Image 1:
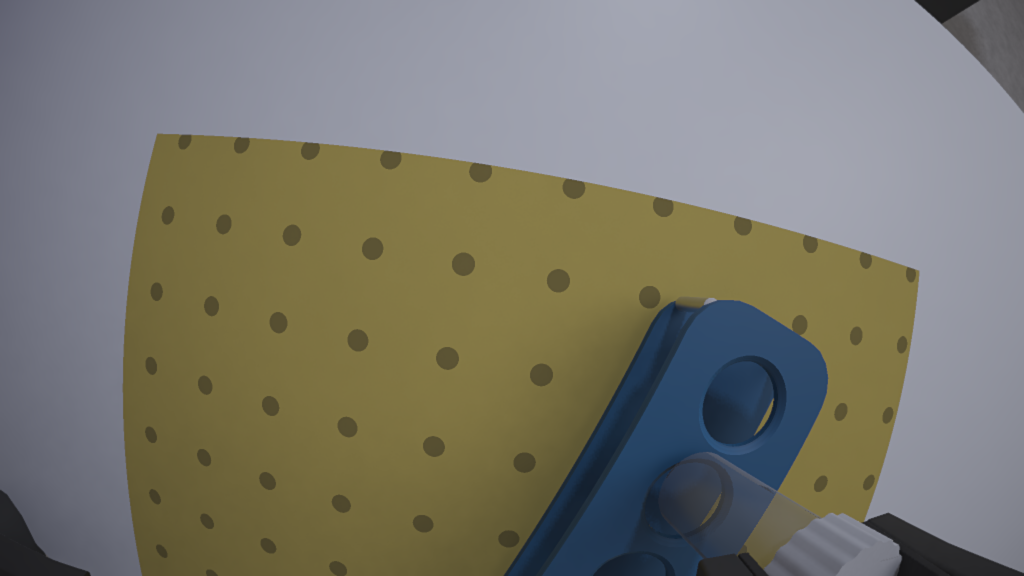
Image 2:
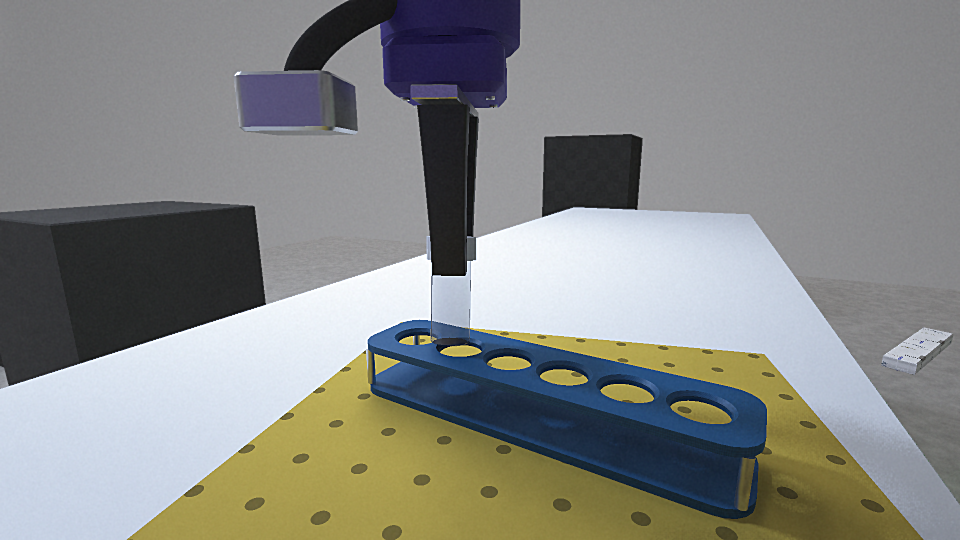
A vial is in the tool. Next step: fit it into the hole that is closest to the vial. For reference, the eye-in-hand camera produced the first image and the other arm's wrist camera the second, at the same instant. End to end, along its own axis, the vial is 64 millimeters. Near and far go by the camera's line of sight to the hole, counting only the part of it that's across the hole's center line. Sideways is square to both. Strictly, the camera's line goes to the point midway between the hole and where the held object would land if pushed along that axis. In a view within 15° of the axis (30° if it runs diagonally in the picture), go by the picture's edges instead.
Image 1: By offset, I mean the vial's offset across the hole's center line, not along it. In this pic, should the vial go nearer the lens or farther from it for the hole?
Farther
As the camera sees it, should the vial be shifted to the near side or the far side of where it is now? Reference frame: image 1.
the far side
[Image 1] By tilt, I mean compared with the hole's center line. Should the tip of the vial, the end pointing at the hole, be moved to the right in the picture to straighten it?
Yes
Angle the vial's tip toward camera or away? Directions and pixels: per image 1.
away
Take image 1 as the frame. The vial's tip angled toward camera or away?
toward
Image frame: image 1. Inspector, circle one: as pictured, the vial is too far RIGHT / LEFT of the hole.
Right
